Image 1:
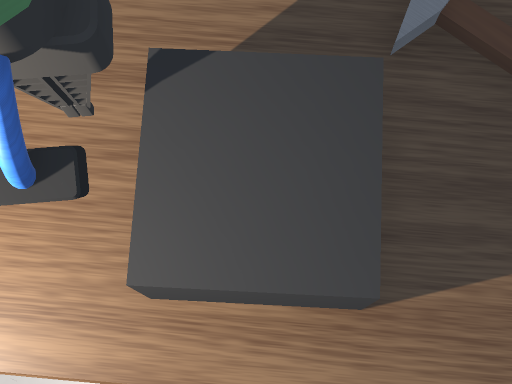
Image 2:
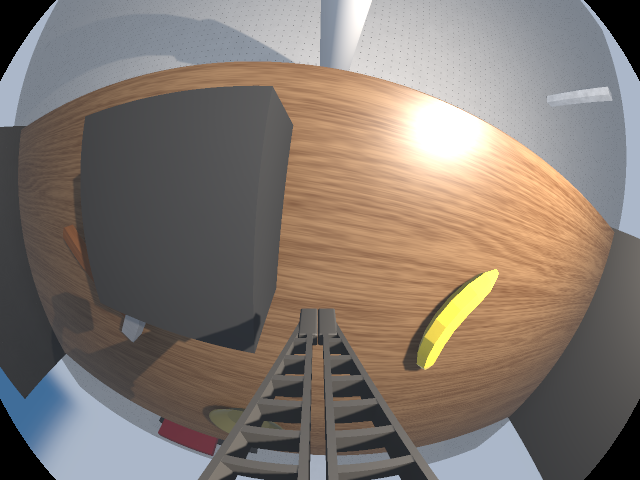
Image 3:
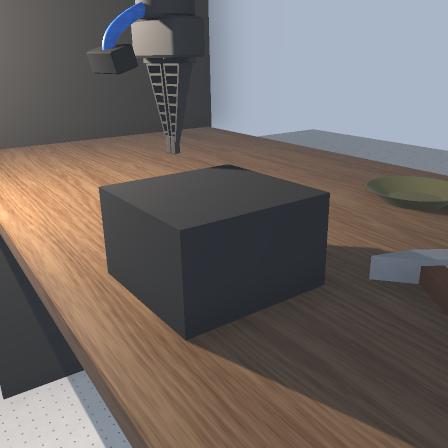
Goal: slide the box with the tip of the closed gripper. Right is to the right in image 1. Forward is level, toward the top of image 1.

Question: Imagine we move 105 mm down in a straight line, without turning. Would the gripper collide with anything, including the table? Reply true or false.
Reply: false
